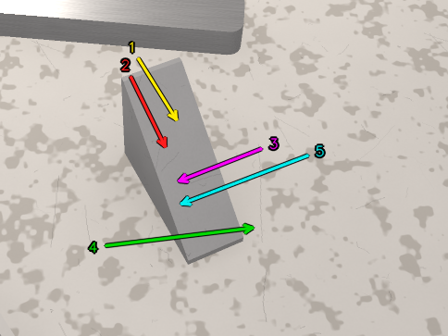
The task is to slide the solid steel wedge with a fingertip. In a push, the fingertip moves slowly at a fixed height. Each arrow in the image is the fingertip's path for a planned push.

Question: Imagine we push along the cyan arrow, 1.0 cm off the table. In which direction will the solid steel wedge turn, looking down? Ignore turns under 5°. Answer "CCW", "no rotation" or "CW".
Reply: CW
